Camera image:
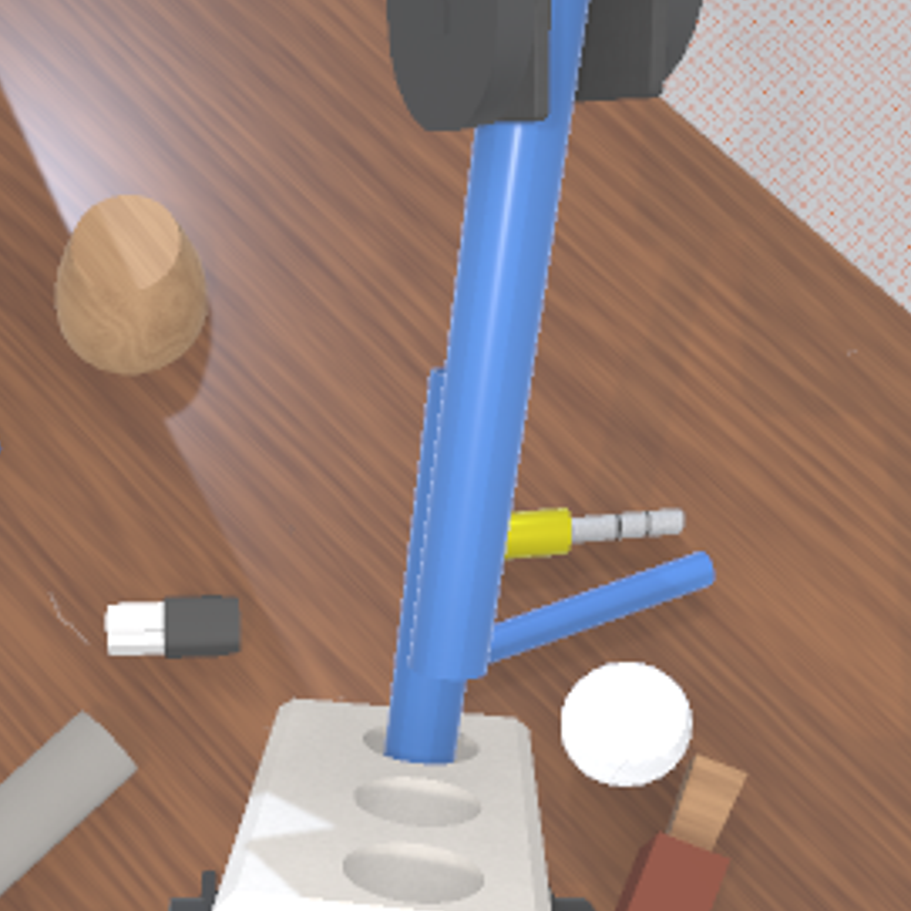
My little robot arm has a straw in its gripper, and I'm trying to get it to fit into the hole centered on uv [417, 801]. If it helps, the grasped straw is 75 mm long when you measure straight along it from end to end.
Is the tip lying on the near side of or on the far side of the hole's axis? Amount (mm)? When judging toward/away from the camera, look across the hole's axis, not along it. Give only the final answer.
Far side, 8 mm
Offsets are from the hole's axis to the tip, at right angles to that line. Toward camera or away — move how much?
8 mm toward the camera.
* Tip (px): [447, 667]
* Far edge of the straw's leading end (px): [448, 656]
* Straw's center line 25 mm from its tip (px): [477, 448]
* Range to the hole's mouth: 17.6 cm
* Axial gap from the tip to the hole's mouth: 14 mm
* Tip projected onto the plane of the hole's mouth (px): [432, 778]
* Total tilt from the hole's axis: 0 degrees
